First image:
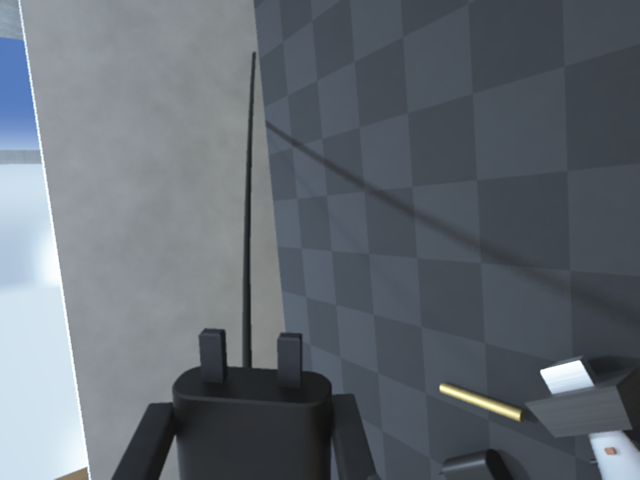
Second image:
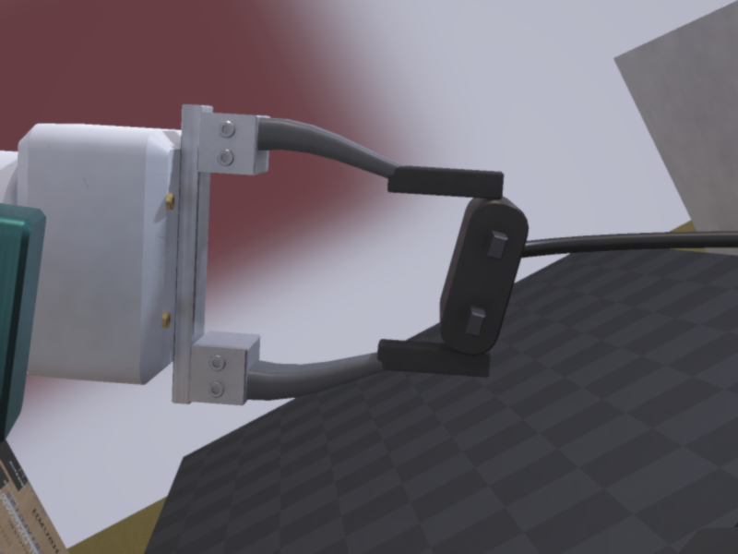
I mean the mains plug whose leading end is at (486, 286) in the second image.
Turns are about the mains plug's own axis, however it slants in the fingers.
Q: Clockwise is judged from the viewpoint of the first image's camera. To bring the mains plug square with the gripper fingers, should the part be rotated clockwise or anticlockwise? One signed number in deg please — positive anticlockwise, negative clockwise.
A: 12

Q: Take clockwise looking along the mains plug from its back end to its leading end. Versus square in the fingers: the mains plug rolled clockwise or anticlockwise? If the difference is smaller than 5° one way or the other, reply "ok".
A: anticlockwise

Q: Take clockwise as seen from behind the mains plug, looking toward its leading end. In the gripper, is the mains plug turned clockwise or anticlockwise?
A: anticlockwise

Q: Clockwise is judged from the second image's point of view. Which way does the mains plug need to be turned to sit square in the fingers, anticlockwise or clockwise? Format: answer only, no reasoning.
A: anticlockwise
